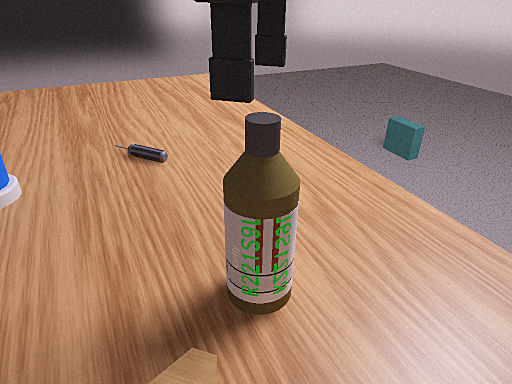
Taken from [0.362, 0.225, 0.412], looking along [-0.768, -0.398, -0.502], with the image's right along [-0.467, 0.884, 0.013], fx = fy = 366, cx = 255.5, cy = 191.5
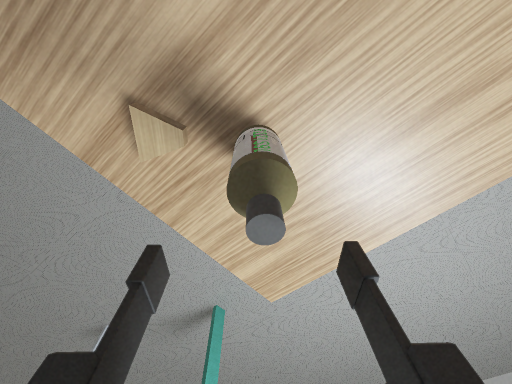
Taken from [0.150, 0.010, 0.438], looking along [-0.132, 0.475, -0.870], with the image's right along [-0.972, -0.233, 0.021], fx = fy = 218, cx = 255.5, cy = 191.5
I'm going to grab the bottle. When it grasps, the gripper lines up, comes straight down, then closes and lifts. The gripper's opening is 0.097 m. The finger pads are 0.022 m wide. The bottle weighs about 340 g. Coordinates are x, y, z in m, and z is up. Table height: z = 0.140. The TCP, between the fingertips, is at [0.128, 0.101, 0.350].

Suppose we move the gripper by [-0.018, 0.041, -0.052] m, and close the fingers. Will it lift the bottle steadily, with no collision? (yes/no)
no

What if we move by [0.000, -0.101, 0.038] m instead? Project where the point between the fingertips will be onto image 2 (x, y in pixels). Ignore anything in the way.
[376, 37]

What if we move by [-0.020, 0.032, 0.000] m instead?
[272, 298]
